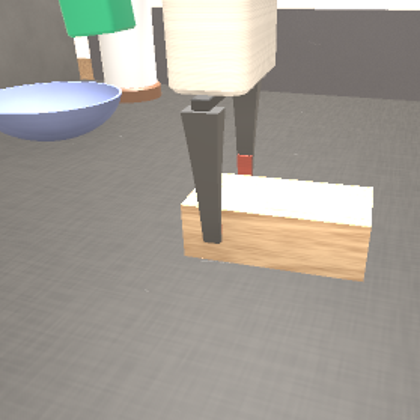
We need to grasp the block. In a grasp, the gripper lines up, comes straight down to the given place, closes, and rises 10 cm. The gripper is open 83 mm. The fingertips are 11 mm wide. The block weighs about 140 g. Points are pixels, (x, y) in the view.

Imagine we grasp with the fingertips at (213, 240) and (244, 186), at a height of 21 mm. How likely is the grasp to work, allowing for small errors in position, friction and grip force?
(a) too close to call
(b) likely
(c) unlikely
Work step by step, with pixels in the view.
Way in: clear.
The fingers overlap it by 17 mm from their tips.
Width at the pads: 56 mm
Once gripped, the pads press on it head-on.
Weight: about 140 g
Center of mass: (279, 221), 34 mm horizontally from the middle of where it's gripped
The pads can hold that.
Answer: b
